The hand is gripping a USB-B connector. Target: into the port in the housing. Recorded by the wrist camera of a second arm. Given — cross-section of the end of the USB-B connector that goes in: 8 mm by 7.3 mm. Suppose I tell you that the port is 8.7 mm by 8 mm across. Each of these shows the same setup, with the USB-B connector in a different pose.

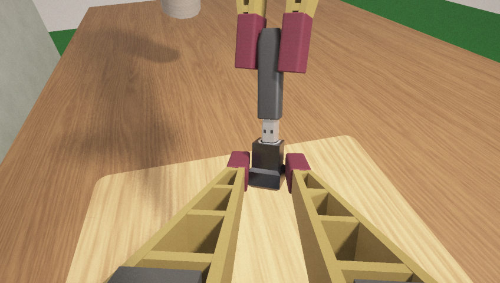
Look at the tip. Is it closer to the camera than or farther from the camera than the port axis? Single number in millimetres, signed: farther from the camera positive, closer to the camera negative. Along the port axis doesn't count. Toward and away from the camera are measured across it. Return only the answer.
0
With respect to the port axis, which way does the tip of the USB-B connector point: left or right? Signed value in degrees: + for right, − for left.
2
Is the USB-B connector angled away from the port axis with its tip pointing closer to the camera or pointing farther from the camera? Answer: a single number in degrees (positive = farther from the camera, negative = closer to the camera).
0
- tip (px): (269, 140)
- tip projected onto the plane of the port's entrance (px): (269, 141)
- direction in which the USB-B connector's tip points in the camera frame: [0.00, 0.97, 0.24]

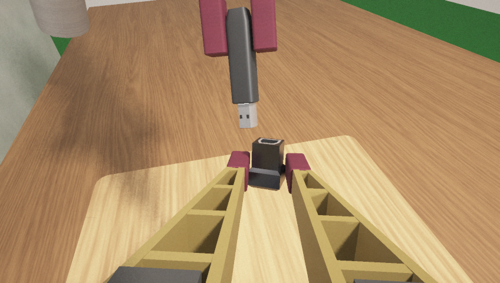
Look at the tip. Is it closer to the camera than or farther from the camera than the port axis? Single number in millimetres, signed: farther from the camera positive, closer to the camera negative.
-4
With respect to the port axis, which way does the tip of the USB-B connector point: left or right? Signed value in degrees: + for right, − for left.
6
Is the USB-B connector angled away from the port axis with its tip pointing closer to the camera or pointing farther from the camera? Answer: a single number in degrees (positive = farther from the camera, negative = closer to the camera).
-2
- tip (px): (247, 127)
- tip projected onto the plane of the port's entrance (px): (247, 142)
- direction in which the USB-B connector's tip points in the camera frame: [0.08, 0.98, 0.21]

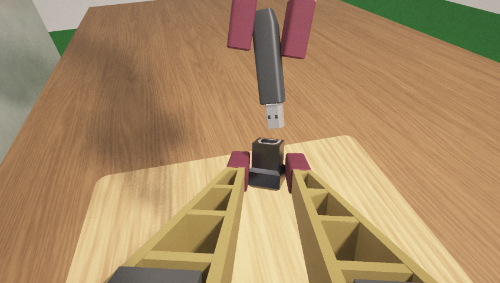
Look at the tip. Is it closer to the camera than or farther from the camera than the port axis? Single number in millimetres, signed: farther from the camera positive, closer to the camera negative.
-3
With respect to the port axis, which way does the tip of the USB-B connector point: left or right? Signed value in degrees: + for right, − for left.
9
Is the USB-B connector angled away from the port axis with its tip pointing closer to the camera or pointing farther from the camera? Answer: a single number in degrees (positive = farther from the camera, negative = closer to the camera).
-2
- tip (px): (275, 127)
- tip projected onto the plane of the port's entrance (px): (274, 143)
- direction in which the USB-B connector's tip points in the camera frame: [0.12, 0.97, 0.20]

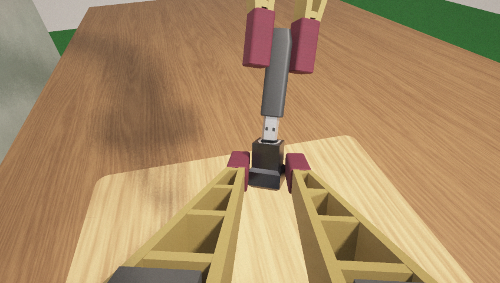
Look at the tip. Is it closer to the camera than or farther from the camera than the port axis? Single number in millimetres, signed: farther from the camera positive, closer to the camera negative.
0
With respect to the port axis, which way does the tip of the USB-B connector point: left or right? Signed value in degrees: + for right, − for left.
-4
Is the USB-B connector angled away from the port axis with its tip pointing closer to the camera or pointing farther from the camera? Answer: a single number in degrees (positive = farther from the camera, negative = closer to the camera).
-5
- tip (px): (269, 139)
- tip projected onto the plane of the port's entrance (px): (268, 141)
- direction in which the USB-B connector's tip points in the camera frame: [-0.10, 0.98, 0.16]

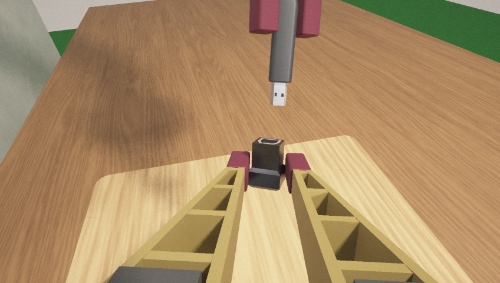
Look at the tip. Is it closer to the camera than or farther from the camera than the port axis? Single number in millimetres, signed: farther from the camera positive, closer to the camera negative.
8
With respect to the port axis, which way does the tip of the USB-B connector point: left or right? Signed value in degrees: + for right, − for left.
-2
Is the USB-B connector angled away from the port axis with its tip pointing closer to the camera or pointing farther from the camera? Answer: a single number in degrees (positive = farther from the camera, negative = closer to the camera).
0
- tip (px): (277, 105)
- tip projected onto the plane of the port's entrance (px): (275, 137)
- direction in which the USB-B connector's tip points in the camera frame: [-0.06, 0.97, 0.25]

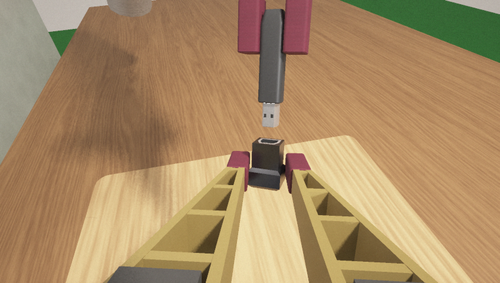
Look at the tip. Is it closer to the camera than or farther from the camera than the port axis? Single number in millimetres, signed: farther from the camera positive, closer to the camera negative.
0
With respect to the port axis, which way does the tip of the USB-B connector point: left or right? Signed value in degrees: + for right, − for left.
0
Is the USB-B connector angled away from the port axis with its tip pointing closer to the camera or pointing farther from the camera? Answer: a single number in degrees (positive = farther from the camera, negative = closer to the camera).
0
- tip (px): (269, 125)
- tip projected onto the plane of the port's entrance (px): (268, 141)
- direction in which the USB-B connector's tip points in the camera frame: [-0.03, 0.97, 0.24]

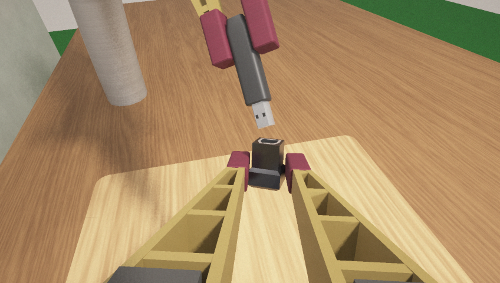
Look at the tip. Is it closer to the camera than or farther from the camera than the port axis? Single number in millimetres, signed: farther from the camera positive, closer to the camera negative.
-7
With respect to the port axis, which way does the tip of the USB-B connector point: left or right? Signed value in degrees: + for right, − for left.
18
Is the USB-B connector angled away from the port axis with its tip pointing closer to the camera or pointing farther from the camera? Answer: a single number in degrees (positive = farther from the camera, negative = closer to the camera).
-13
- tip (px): (265, 127)
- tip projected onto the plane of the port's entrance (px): (264, 144)
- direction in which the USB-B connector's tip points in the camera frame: [0.26, 0.96, 0.01]

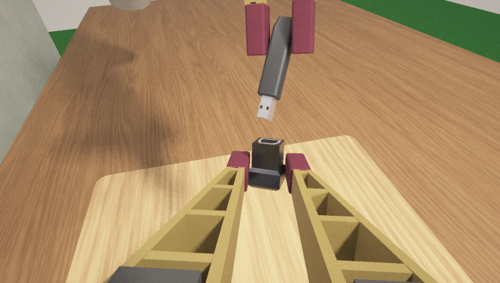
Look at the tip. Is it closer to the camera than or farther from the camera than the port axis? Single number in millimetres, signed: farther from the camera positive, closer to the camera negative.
8
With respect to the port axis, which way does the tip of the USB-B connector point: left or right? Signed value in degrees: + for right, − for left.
-11
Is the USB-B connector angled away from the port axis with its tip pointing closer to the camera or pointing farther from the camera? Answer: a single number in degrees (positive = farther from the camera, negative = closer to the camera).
-13
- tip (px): (263, 118)
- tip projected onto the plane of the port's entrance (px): (262, 137)
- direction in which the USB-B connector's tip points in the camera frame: [-0.23, 0.97, 0.03]
